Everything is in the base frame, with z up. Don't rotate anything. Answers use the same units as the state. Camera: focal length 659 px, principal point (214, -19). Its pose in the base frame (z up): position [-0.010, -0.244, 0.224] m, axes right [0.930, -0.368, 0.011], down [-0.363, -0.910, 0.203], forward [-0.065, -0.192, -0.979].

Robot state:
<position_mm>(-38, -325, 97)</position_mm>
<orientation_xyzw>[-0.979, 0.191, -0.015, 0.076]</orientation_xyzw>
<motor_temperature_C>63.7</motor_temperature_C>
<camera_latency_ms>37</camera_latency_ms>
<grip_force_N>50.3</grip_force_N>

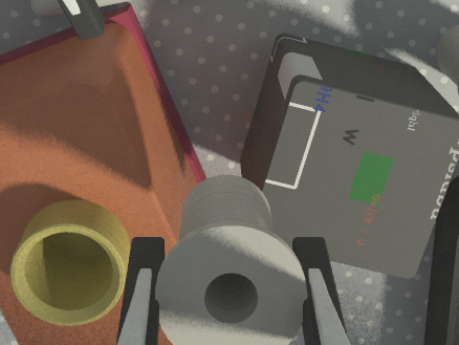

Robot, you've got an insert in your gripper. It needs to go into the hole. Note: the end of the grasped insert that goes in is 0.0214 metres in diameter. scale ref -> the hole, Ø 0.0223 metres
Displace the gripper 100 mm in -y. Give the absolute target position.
(-38, -425, 97)

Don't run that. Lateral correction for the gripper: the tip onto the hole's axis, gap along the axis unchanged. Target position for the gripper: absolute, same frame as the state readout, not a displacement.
(-82, -328, 97)
